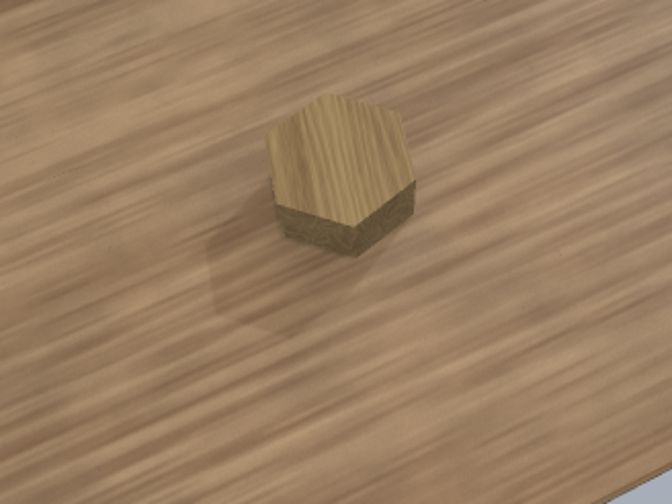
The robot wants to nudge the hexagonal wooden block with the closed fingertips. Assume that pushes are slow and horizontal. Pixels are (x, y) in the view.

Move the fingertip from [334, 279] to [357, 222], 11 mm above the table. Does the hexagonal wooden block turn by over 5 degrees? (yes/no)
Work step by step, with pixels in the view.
In the view, it goes mostly up.
The center of mass is at [341, 175].
The push's line passes right of the center of mass.
Pushing up, right of the center of mass, turns it counterclockwise.
Answer: yes
